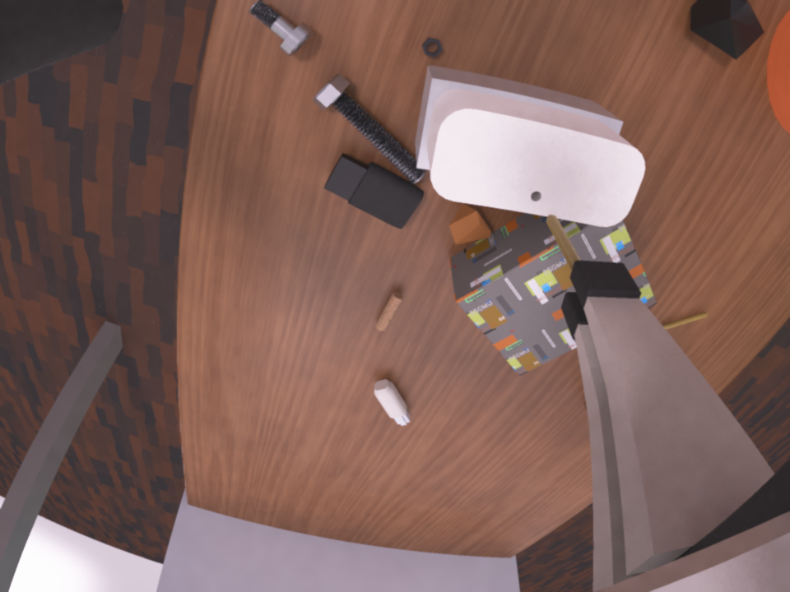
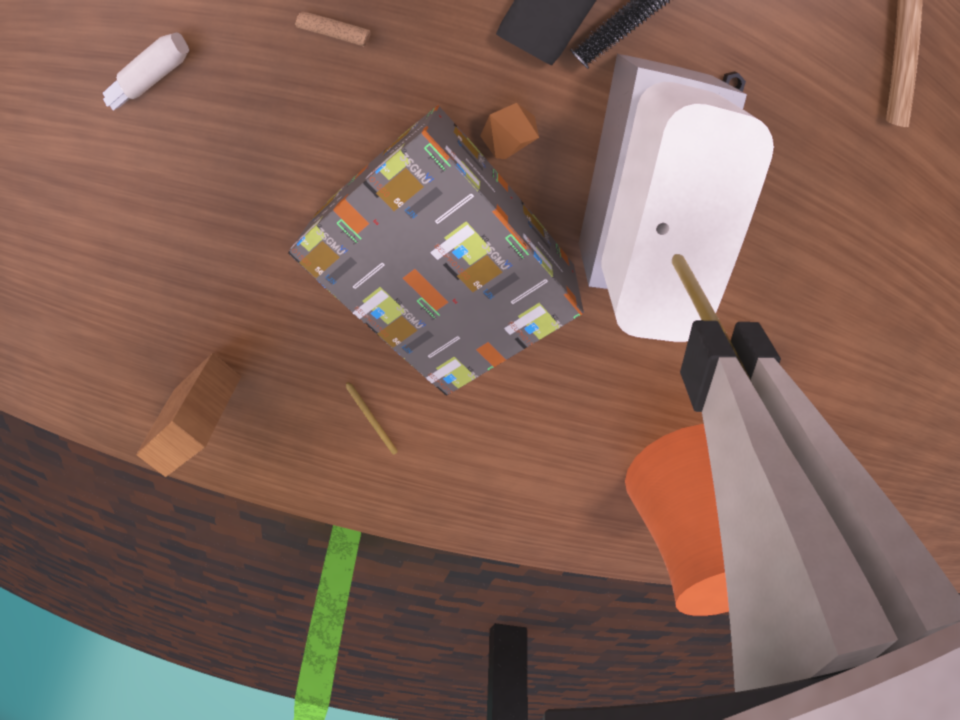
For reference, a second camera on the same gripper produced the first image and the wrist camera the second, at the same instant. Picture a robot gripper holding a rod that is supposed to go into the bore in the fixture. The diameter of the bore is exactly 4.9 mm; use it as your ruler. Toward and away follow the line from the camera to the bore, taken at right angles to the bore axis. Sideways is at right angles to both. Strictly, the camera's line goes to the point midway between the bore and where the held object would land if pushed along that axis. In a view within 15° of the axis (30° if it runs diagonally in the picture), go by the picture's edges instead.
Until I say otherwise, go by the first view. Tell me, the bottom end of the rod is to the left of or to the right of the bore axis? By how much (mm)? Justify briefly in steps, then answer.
Leading end at (549, 216), bore at (536, 196)
Gap along the axis ≈ 18.4 mm
Pushed straight in, it lands at (538, 196)
Its miss has a component of 1.9 px to the right
Scale that way ≈ 2.28 px/mm
Offset = 1.9 / 2.28 = 0.8 mm
Answer: Right, 0.8 mm
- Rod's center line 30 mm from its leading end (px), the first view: (572, 257)
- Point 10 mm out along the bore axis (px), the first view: (542, 206)
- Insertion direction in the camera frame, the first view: [0.01, -0.61, 0.79]
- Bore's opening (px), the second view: (662, 228)
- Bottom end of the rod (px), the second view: (675, 256)
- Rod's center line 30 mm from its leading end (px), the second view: (703, 307)
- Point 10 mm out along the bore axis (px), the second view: (669, 241)
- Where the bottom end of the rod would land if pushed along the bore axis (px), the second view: (662, 231)
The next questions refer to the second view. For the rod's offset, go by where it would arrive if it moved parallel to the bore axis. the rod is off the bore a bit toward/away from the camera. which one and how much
away, 0.8 mm
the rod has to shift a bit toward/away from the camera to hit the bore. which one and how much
toward, 0.8 mm
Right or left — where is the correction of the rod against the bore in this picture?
Right
